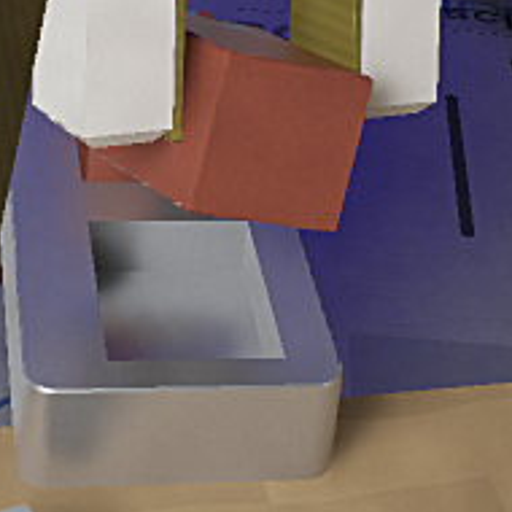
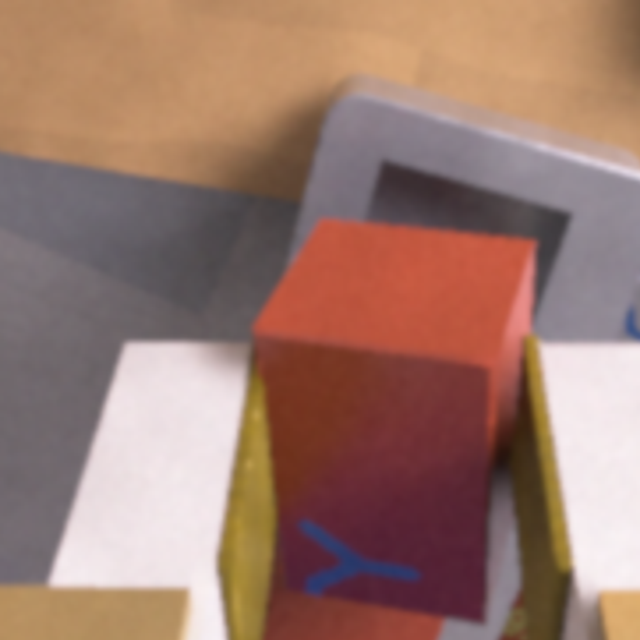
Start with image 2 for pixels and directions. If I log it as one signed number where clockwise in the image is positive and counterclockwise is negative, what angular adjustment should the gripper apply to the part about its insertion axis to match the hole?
16°
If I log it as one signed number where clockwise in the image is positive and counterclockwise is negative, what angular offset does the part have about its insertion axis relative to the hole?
-16°
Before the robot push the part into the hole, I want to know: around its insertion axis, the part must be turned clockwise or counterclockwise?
Clockwise
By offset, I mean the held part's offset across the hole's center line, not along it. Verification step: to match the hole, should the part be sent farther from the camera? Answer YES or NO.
YES
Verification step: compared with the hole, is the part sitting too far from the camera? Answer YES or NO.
NO
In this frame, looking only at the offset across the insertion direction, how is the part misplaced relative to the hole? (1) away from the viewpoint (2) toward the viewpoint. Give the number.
2
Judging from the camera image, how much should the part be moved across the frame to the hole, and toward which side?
1.4 mm toward the right
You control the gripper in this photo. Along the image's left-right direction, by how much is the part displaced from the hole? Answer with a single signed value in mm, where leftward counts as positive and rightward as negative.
+1.4 mm
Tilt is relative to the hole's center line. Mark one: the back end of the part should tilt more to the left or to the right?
right
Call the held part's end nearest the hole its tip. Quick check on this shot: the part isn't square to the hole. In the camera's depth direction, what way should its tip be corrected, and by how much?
Away from the camera, 11°
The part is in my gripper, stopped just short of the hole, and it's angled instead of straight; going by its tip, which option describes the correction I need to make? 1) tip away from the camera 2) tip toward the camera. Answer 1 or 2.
1
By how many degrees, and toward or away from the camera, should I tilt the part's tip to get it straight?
11 degrees, away from the camera.
